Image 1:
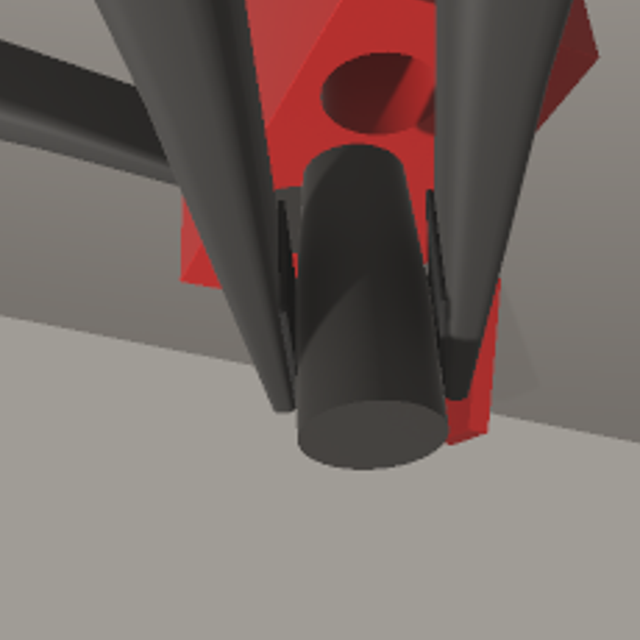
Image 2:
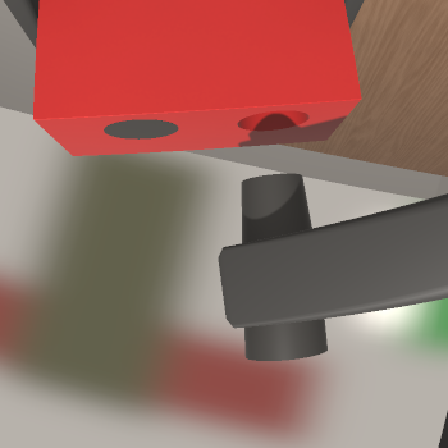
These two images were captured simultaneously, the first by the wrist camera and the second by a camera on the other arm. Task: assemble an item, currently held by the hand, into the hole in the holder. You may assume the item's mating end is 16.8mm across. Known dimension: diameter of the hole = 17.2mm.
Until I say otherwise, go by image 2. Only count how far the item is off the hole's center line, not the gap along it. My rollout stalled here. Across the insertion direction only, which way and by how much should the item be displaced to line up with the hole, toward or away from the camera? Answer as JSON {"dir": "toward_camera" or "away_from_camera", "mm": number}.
{"dir": "away_from_camera", "mm": 4}
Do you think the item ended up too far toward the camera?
Yes
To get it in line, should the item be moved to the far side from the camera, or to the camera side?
To the far side from the camera, 4 mm.
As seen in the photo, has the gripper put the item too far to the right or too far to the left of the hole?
It has put it too far to the left.
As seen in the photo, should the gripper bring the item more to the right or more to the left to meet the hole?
It should bring it more to the right.
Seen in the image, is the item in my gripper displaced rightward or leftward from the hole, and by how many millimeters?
Leftward, 2 mm
